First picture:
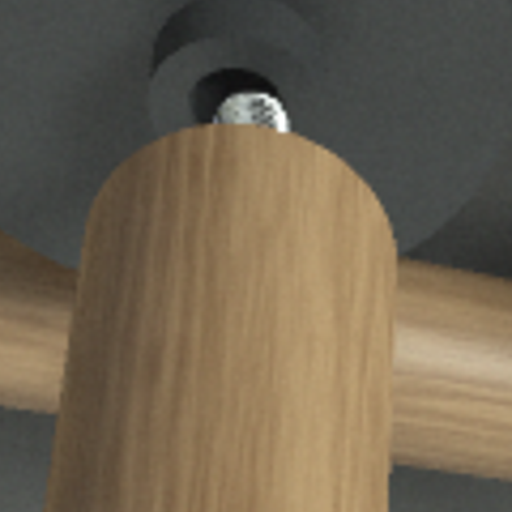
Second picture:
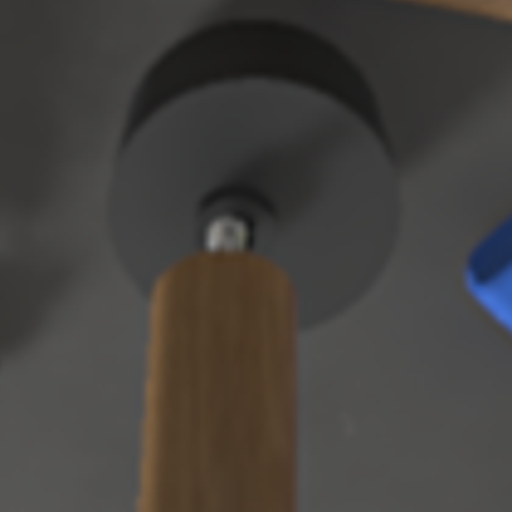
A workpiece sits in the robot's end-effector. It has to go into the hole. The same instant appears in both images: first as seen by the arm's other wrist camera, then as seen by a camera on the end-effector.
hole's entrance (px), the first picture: (235, 106)
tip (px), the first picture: (251, 122)
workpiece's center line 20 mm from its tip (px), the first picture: (237, 274)
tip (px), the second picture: (227, 231)
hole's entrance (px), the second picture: (235, 235)
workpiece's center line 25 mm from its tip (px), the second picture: (224, 335)
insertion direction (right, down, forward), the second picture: [0.03, -0.37, 0.93]
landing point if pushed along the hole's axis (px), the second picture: (227, 230)
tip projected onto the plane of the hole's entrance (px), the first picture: (252, 117)

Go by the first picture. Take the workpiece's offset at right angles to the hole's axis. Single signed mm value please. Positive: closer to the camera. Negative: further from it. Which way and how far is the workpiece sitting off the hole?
-1.0

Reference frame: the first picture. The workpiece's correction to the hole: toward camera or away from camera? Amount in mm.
Toward camera, 1.0 mm.

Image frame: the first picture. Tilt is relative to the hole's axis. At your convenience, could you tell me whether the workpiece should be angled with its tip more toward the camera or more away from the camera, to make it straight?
Toward

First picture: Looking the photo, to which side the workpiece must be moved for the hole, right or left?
Left

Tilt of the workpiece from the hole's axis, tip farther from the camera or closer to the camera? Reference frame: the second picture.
closer

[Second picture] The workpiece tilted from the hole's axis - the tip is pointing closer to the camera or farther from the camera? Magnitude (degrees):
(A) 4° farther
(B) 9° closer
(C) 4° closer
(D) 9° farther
B
